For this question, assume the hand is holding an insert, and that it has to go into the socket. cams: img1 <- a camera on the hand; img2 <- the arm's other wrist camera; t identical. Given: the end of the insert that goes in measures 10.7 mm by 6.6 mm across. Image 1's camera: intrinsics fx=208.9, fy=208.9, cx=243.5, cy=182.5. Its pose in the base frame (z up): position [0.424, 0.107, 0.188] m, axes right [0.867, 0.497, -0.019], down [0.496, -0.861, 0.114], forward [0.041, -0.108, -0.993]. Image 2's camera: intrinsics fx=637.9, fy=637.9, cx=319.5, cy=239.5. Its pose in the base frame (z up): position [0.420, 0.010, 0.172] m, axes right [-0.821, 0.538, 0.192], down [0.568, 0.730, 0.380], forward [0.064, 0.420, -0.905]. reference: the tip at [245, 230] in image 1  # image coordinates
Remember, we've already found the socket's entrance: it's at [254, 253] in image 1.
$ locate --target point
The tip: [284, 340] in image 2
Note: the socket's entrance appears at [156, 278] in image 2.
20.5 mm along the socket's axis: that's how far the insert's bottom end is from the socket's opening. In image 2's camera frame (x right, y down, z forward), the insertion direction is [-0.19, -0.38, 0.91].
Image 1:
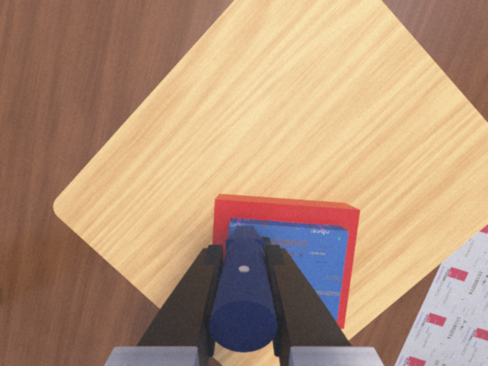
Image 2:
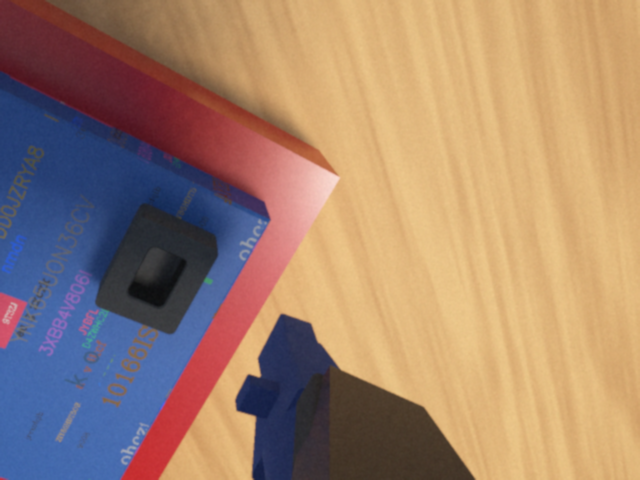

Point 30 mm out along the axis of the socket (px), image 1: [255, 277]
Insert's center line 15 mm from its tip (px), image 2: [296, 387]
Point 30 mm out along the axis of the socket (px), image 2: [149, 358]
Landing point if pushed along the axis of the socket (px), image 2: [270, 290]
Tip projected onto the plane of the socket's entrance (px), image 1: [245, 220]
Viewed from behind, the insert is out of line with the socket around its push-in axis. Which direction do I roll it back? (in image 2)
Clockwise
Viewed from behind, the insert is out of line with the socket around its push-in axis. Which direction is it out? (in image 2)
Counterclockwise
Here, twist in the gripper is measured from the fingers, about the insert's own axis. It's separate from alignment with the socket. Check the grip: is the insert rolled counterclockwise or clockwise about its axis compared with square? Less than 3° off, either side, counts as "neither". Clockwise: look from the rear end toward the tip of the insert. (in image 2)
neither
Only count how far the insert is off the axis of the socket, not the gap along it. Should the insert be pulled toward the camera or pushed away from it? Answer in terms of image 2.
pulled
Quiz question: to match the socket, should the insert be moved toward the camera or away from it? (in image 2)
Toward it
